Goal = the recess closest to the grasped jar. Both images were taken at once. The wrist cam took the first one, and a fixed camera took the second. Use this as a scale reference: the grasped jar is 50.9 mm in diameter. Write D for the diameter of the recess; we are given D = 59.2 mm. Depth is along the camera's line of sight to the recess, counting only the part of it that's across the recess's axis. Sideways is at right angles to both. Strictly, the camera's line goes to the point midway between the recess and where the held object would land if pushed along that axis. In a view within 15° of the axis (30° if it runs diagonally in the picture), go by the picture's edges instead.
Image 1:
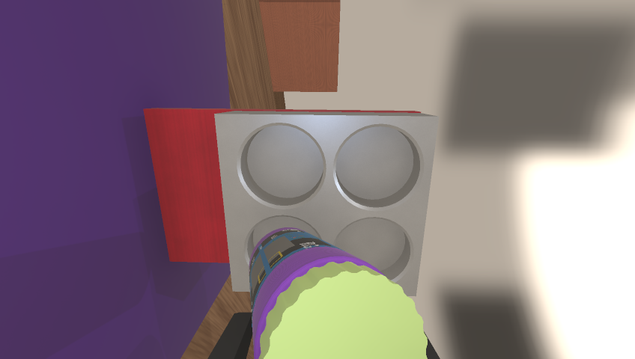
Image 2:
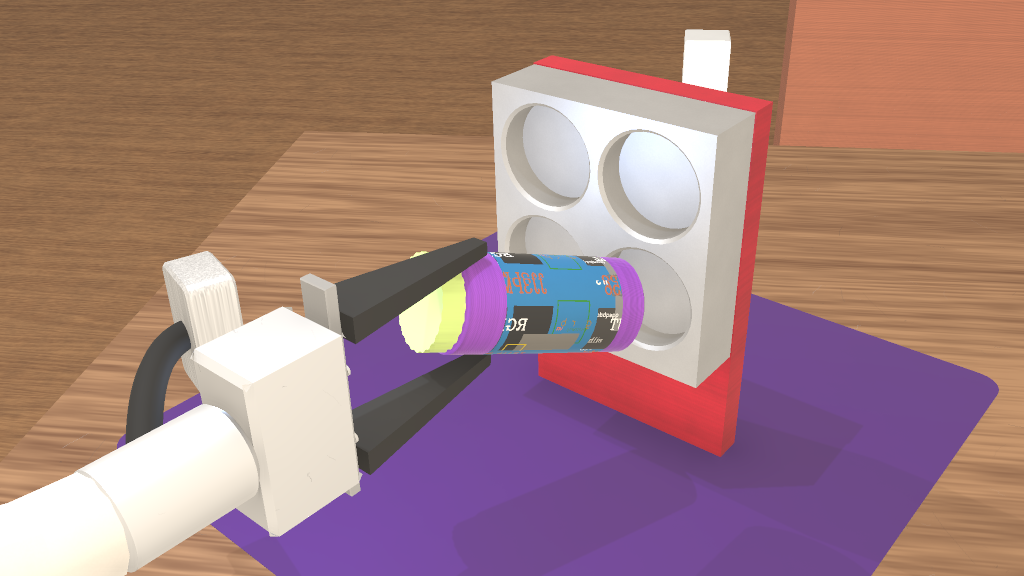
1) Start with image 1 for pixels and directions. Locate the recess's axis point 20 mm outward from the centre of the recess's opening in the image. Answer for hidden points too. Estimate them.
(279, 268)

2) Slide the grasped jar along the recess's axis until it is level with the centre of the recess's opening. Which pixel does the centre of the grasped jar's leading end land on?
(290, 248)

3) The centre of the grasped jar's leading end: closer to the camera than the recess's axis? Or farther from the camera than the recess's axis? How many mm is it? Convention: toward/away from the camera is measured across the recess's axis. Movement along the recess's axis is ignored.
Closer, 4.9 mm

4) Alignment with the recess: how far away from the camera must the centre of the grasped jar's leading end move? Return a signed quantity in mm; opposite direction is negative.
+4.9

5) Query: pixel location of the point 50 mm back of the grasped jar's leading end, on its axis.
(301, 285)

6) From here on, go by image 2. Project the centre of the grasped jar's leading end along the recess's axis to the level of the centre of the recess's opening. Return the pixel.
(636, 290)

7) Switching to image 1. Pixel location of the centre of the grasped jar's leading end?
(286, 263)

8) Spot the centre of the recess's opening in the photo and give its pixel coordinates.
(284, 252)

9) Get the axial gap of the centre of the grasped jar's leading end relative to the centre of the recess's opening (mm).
19.6 mm

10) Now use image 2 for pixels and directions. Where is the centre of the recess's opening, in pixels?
(641, 299)

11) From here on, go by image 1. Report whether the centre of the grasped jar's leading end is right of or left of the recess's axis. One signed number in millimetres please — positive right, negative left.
+3.8

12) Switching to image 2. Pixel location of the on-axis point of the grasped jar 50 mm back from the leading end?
(539, 303)

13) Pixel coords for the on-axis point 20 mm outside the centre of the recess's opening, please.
(621, 315)

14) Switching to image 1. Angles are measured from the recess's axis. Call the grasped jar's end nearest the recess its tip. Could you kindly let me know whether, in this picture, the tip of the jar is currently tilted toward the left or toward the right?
The tip is tilted toward the left.

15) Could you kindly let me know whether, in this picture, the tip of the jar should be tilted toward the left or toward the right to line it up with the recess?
The tip should be tilted toward the right.

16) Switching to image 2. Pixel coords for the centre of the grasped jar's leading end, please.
(616, 304)

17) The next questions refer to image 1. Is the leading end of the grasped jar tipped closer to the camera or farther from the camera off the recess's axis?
Farther

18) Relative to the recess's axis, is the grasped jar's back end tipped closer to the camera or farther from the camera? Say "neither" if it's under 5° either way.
Closer

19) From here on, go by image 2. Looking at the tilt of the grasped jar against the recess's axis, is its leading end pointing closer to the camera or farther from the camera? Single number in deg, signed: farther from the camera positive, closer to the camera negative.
-1
